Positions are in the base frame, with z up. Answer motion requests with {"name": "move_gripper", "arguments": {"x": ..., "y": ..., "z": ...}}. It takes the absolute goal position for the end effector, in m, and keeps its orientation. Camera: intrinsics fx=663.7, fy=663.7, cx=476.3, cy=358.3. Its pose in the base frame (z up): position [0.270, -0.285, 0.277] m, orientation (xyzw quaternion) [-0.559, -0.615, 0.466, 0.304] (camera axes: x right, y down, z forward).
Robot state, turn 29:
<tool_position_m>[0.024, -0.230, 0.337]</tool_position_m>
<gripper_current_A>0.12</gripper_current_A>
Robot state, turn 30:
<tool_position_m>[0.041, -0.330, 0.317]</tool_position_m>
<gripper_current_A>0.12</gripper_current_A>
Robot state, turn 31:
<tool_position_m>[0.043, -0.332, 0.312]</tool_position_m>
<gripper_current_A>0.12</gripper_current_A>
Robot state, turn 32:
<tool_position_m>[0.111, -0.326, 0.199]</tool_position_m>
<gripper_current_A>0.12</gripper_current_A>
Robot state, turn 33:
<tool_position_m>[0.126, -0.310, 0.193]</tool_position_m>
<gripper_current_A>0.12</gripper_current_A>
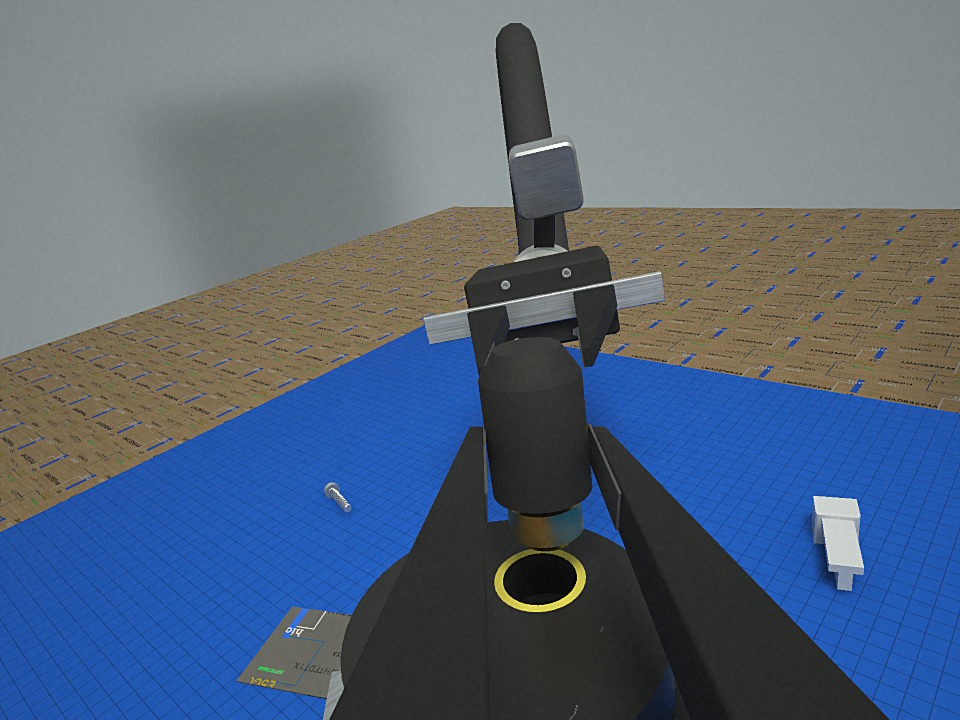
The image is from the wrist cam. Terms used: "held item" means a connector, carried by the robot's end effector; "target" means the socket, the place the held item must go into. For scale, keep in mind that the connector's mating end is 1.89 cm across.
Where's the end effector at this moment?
[0.126, -0.310, 0.193]
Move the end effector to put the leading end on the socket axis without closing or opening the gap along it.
{"name": "move_gripper", "arguments": {"x": 0.128, "y": -0.313, "z": 0.193}}
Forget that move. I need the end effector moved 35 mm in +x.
{"name": "move_gripper", "arguments": {"x": 0.161, "y": -0.310, "z": 0.193}}
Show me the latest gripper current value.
0.12 A
